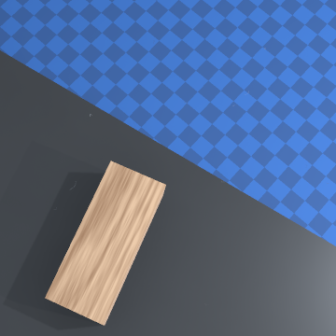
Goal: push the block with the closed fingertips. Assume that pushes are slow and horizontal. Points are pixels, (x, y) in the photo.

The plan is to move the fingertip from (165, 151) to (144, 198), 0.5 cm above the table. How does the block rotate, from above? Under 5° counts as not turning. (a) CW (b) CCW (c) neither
c
